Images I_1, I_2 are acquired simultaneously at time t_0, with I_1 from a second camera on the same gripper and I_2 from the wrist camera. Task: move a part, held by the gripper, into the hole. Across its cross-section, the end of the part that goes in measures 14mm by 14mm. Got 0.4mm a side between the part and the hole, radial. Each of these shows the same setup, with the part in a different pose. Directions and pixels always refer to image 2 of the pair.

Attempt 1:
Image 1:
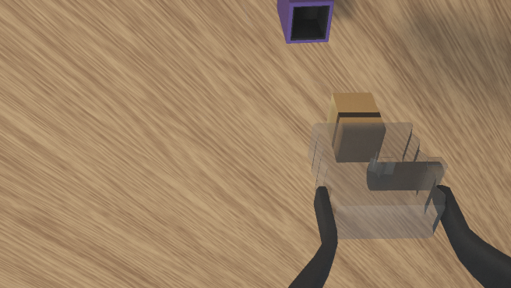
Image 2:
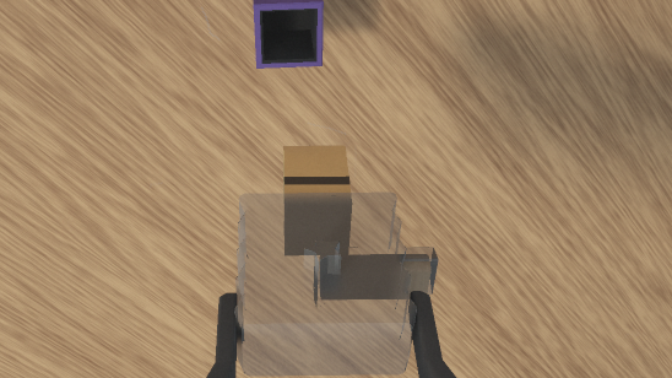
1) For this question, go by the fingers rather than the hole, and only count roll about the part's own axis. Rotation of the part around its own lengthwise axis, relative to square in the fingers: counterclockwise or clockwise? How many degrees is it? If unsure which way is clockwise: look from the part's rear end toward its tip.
0°
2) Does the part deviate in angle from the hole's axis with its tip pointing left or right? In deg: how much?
1° right
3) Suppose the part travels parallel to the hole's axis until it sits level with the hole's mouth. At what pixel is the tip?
(299,35)
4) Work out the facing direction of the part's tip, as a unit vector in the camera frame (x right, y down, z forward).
[-0.01, -0.71, 0.71]

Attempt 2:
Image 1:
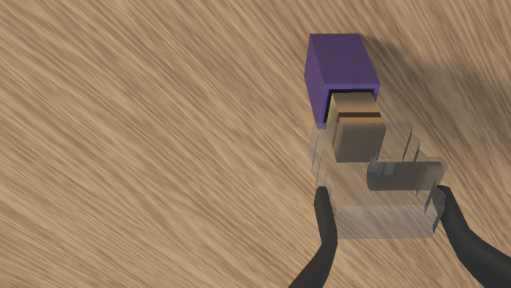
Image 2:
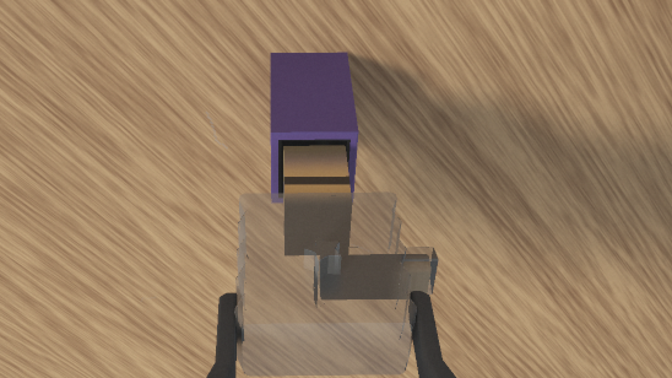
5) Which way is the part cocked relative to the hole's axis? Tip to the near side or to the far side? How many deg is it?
0°
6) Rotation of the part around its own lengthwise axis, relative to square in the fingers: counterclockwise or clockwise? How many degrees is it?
0°
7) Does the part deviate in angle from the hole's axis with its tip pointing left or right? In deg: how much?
0°
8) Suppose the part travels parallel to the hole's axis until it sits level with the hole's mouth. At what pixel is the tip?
(313,169)
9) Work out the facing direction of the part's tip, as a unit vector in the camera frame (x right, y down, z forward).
[-0.01, -0.71, 0.71]

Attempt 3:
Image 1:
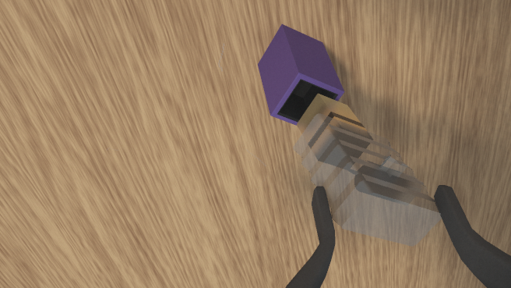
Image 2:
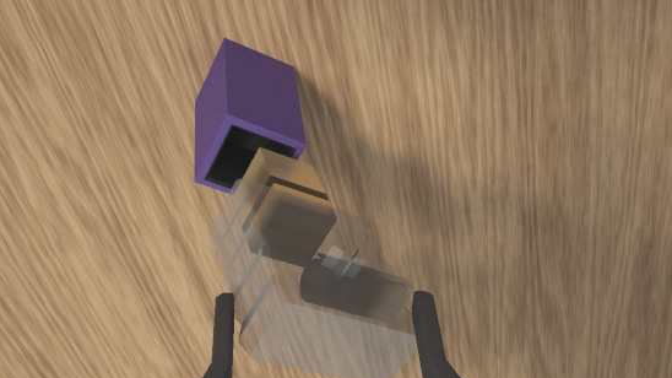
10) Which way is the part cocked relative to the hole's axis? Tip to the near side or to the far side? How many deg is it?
1° to the far side
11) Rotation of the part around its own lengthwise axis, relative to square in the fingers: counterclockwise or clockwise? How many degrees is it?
28° clockwise
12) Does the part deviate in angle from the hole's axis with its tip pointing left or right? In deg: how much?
9° left
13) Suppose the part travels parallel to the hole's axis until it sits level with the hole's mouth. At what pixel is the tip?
(271,172)
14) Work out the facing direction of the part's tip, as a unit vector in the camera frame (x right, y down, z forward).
[-0.22, -0.66, 0.72]

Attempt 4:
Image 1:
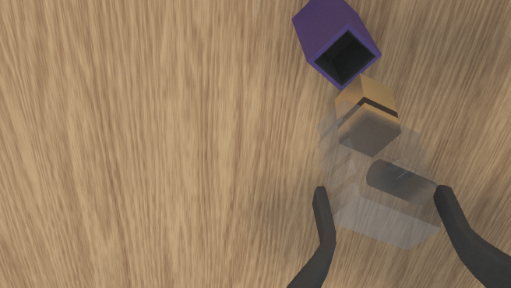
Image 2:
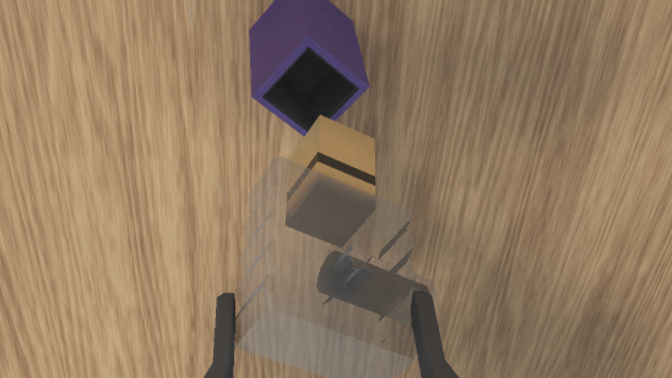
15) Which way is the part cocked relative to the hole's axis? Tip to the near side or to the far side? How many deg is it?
9° to the near side
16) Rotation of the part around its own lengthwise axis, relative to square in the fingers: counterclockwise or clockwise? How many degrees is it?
27° clockwise
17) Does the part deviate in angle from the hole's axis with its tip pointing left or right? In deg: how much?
8° right
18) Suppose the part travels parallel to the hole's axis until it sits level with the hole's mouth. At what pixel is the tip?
(326,113)
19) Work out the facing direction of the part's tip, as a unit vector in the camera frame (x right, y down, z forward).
[0.06, -0.80, 0.60]

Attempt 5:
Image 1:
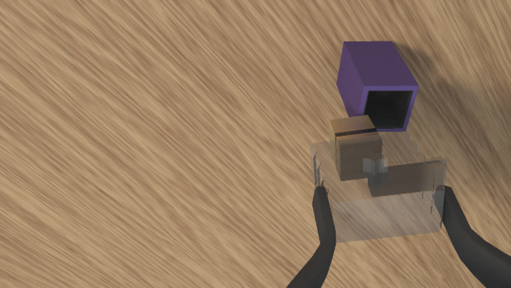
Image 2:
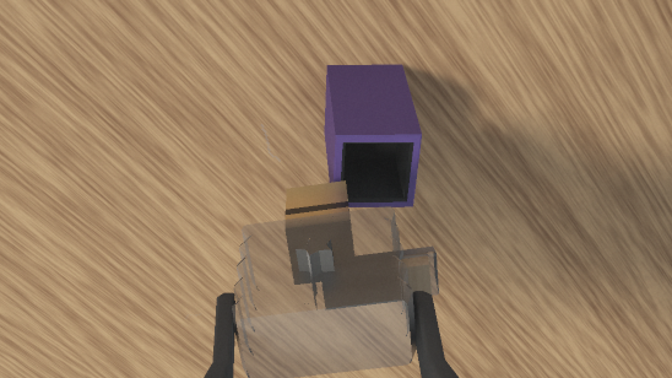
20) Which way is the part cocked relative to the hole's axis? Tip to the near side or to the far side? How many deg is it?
10° to the far side
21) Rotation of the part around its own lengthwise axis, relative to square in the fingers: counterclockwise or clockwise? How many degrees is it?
9° counterclockwise
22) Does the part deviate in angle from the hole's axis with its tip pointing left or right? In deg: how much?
0°
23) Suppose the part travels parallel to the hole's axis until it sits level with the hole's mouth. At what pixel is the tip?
(319,204)
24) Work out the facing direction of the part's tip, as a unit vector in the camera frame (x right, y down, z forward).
[0.02, -0.53, 0.85]
